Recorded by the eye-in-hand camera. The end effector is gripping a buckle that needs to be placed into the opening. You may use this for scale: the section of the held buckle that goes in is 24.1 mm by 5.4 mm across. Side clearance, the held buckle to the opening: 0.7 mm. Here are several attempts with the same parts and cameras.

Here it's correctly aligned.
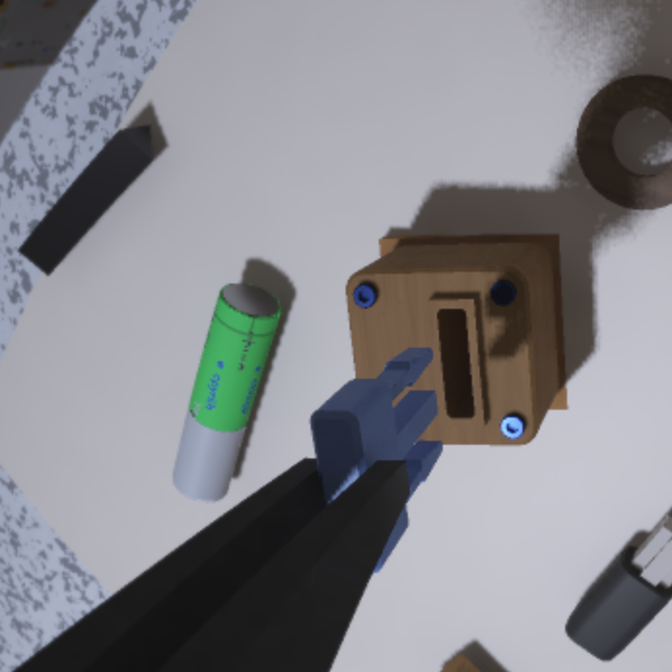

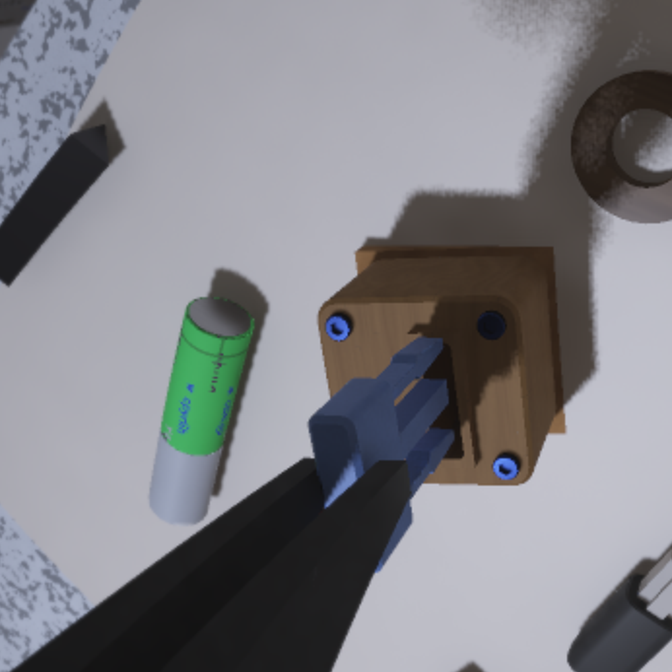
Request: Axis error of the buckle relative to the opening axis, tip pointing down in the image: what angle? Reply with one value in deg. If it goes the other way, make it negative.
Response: 1

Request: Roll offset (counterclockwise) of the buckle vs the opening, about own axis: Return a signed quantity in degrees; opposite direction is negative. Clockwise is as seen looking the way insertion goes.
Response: 0

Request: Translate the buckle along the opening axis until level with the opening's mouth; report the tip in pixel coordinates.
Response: (438, 386)

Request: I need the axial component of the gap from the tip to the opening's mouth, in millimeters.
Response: 1.8

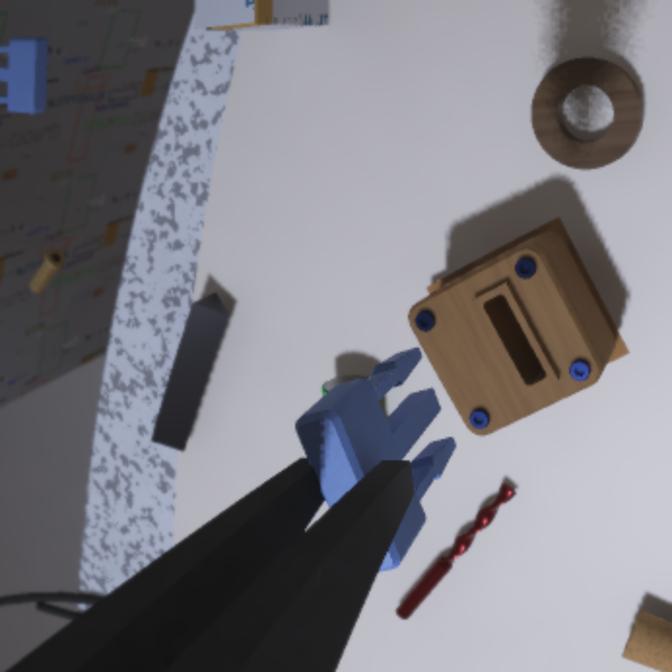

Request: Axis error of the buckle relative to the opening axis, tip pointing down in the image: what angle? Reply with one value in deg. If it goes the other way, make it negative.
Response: -2

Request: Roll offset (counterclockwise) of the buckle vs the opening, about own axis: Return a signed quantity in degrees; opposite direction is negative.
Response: -11

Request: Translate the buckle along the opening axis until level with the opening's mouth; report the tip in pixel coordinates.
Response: (504, 324)

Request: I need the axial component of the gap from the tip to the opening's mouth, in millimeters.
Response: 64.6
